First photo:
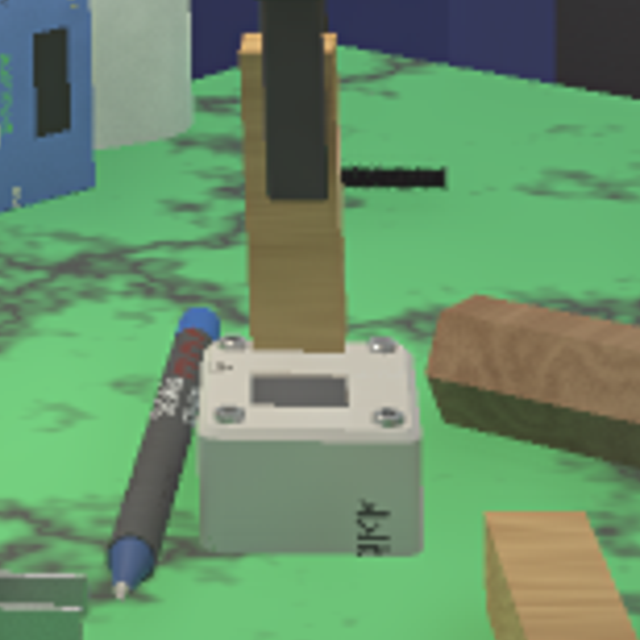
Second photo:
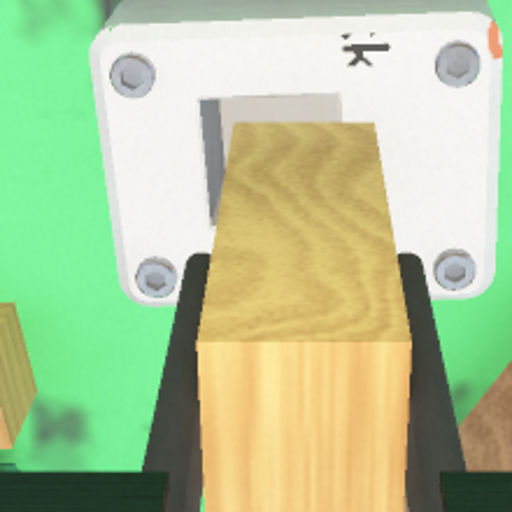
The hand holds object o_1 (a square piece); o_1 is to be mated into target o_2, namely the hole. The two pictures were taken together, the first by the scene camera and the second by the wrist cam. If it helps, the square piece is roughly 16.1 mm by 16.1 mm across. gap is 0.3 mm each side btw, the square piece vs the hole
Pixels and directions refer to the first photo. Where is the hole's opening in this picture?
(299, 389)
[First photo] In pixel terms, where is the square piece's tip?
(299, 339)
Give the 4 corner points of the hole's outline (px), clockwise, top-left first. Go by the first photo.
(252, 373), (347, 374), (349, 406), (251, 404)
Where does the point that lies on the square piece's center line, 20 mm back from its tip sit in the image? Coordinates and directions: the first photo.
(295, 226)
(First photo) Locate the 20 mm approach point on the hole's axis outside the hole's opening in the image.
(297, 278)
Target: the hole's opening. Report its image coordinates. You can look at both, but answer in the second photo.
(271, 164)
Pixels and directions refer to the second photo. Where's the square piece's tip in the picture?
(304, 187)
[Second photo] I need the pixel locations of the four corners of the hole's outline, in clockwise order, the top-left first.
(198, 101), (337, 96), (341, 224), (210, 227)
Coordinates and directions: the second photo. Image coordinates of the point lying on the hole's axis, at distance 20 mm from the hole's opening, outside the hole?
(261, 230)
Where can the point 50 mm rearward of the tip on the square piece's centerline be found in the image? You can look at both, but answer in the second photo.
(304, 413)
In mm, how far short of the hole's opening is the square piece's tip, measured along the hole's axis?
8 mm
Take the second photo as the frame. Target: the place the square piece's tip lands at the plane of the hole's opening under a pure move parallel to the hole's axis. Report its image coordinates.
(306, 164)
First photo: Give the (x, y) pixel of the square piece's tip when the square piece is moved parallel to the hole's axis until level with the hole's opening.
(300, 381)
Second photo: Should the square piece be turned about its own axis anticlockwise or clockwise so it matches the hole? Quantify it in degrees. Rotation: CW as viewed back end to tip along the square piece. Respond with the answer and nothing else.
Anticlockwise, 3°
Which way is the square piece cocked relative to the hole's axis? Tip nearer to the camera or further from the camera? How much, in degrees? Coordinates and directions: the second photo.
Further, 1°
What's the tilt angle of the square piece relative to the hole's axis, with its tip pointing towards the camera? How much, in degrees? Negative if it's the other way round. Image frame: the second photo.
-1
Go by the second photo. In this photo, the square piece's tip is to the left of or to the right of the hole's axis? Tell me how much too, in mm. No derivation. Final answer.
Right, 4 mm
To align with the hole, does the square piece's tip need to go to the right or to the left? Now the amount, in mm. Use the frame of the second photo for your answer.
Left, 4 mm
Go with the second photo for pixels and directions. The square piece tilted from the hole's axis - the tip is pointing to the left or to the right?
Left
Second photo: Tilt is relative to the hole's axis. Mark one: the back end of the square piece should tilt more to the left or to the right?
left
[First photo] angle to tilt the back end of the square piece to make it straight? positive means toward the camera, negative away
+2°
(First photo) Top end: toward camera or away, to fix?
toward
